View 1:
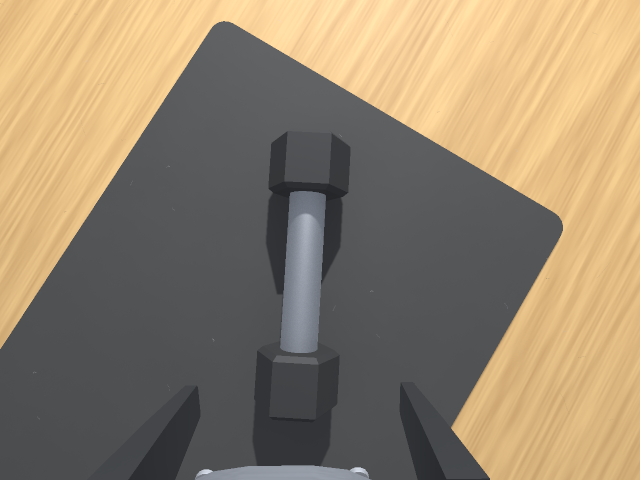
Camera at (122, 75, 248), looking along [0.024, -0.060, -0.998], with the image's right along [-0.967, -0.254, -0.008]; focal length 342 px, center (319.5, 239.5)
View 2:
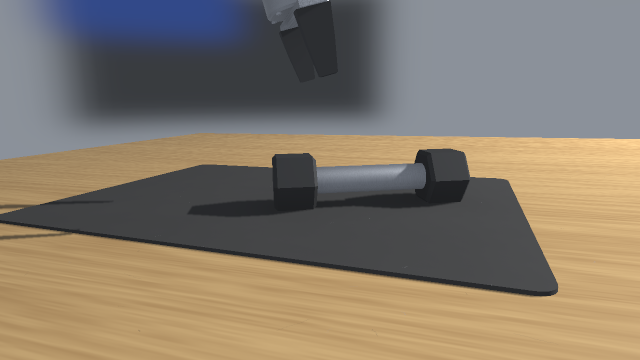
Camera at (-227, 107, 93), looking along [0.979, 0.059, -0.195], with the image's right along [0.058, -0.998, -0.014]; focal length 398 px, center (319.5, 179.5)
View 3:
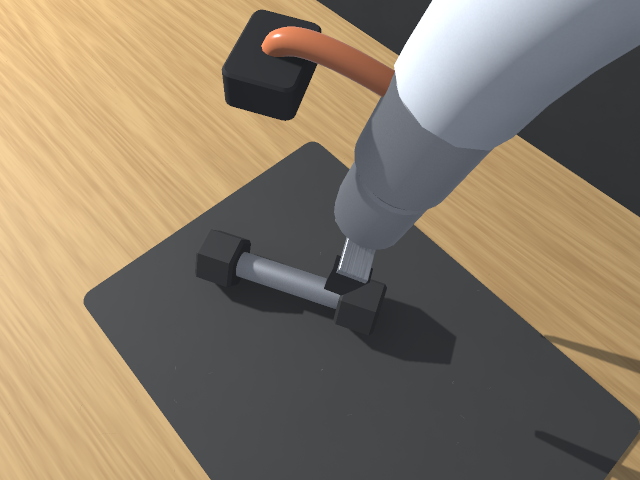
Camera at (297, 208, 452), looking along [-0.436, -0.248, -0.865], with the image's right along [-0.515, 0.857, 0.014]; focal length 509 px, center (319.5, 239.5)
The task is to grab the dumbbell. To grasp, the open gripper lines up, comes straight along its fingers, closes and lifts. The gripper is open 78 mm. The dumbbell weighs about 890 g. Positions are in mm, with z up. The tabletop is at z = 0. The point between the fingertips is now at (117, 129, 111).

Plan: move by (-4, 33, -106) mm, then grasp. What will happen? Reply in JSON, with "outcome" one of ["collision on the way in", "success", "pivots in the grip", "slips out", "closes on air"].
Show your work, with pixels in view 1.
Open fingertips: (246, 386) and (358, 384)
Their height above the table: 5 mm
Way in: clear.
The fingers overlap it by 40 mm from their tips.
Width at the pads: 53 mm
Once gripped, the pads press on it head-on.
Weight: about 890 g
Center of mass: (303, 270)
That's more twist than the pads can resist.
Answer: {"outcome": "pivots in the grip"}
